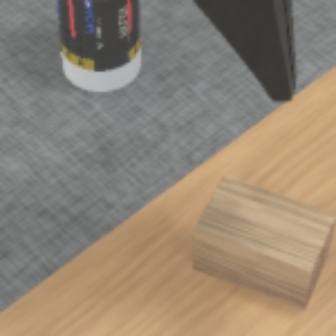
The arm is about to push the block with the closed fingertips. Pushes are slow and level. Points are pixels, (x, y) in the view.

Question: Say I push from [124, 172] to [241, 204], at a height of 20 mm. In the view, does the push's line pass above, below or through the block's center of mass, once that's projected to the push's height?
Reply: Above it

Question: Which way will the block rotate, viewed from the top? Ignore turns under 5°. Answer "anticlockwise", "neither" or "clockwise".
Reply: clockwise
